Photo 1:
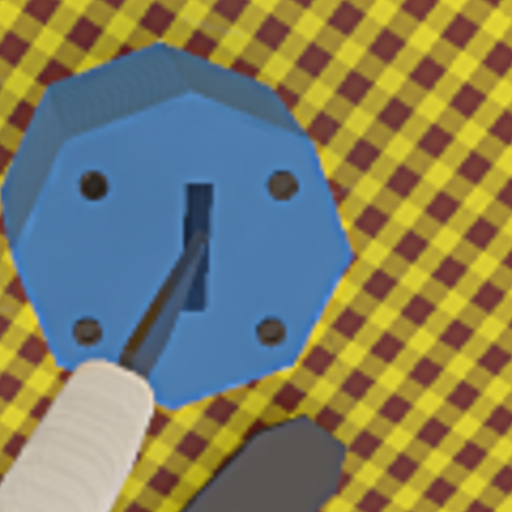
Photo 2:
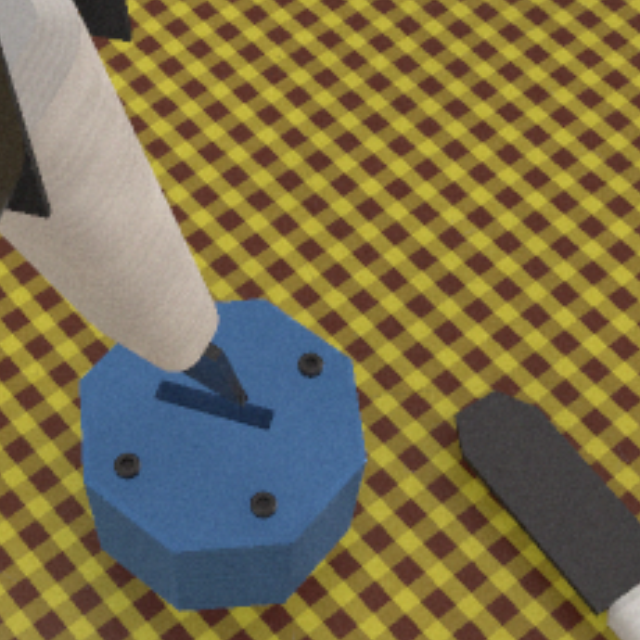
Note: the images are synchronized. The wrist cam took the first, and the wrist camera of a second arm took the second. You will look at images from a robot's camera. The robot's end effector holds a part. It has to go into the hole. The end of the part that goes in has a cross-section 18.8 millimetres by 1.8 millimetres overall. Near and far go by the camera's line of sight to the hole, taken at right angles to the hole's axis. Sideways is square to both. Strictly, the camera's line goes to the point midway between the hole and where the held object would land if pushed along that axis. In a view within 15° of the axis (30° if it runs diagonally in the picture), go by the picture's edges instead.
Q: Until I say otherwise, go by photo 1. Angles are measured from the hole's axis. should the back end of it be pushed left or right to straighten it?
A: right

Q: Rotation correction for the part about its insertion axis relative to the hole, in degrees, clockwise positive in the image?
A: -15

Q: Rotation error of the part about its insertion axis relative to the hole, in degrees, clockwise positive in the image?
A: +15

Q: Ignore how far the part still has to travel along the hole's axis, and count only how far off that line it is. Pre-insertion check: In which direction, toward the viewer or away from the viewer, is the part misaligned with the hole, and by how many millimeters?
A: Toward the viewer, 2.2 mm

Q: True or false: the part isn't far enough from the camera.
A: True

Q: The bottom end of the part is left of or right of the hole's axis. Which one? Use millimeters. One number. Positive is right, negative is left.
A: -1.4
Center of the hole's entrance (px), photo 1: (196, 247)
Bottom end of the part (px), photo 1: (194, 266)
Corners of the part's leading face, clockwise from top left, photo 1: (202, 235), (208, 238), (186, 296), (180, 294)
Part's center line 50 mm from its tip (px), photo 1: (103, 419)
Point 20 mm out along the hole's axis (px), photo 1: (220, 300)
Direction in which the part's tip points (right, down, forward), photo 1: [0.38, -0.30, 0.87]
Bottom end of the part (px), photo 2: (201, 381)
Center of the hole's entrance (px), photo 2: (214, 404)
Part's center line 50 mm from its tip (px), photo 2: (152, 313)
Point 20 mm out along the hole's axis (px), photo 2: (212, 341)
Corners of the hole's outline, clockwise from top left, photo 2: (161, 379), (275, 410), (268, 430), (153, 398)
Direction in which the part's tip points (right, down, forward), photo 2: [0.11, -0.01, 0.99]
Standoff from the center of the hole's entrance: 10.6 mm
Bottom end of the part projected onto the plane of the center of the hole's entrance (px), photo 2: (203, 413)
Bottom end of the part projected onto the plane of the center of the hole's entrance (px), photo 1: (182, 239)

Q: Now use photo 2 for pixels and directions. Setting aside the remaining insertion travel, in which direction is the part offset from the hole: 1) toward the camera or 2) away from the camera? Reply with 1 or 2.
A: 1

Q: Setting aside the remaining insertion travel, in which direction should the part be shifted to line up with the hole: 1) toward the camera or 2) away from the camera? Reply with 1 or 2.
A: 2
